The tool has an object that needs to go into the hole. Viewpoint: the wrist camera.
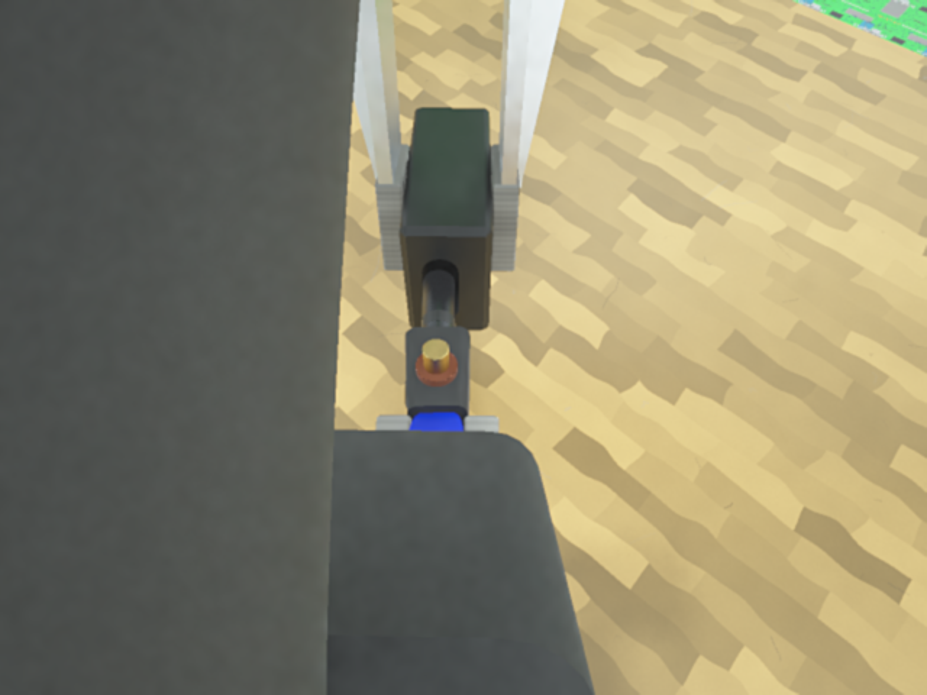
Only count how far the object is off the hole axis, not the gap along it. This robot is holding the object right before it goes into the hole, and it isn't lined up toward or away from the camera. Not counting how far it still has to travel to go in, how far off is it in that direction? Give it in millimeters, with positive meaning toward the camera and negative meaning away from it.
-0.8 mm

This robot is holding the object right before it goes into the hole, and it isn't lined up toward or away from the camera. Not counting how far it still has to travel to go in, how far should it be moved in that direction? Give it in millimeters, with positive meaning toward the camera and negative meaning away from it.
+0.8 mm

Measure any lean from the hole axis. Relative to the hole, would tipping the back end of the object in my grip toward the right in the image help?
No

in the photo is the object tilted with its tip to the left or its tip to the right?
left

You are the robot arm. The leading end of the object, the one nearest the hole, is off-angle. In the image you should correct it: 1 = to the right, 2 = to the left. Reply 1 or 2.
1
